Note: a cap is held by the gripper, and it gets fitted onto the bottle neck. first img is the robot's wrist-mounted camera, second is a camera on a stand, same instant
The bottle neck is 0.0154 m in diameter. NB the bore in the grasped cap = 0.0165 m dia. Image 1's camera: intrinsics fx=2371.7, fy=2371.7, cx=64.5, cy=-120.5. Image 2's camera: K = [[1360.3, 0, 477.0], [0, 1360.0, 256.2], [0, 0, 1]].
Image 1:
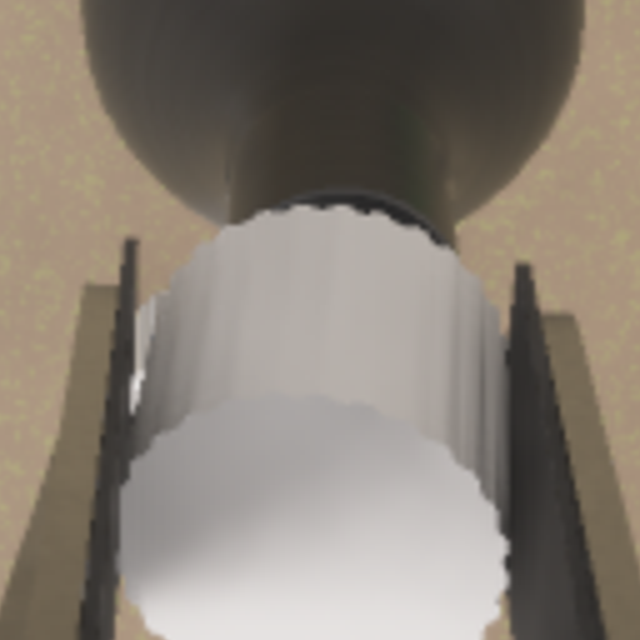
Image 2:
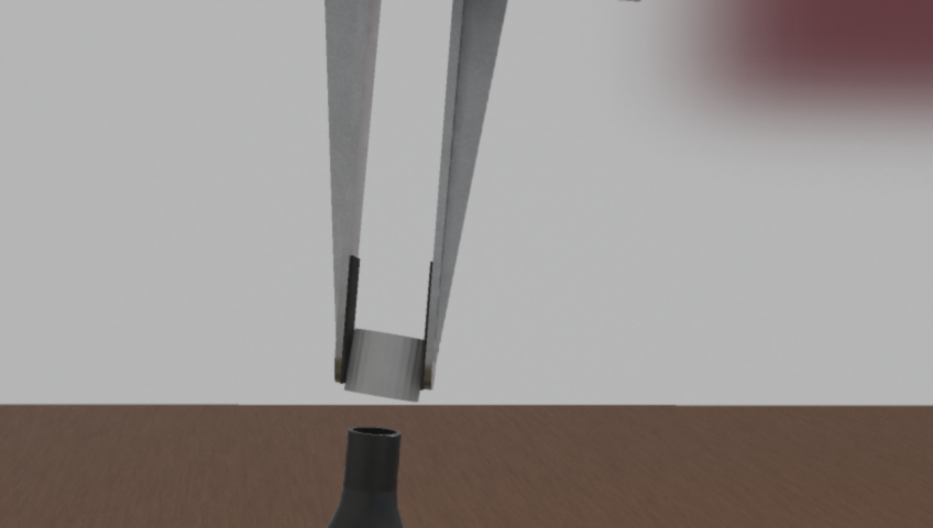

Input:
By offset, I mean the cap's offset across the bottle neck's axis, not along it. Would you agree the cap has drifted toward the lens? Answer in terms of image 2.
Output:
Yes

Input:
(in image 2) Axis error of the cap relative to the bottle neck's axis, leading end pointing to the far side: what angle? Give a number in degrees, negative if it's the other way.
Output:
-6
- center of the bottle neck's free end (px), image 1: [343, 297]
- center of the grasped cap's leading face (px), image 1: [329, 354]
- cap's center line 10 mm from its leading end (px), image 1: [317, 461]
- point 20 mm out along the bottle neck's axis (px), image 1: [351, 470]
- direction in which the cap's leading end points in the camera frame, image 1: [0.17, -0.43, 0.89]
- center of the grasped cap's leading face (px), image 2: [381, 396]
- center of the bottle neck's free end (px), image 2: [374, 430]
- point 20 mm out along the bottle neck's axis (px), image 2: [380, 361]
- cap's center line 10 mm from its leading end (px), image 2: [387, 361]
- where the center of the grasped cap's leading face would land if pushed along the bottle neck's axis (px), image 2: [378, 432]
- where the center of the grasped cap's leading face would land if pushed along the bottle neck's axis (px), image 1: [326, 272]
